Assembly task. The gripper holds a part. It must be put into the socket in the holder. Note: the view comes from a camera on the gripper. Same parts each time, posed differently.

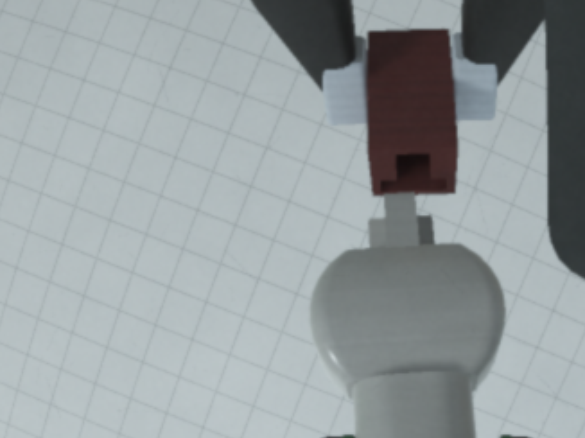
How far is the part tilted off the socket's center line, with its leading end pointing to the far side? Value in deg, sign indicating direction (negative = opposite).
0

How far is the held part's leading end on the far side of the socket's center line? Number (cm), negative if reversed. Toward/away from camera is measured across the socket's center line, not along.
0.06

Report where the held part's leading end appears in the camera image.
[399, 209]

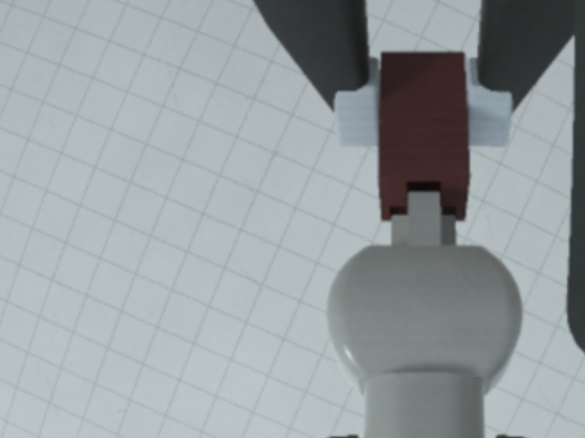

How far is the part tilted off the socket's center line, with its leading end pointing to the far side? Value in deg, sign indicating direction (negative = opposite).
0

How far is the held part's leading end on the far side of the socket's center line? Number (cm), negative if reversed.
0.00

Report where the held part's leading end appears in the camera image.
[423, 208]
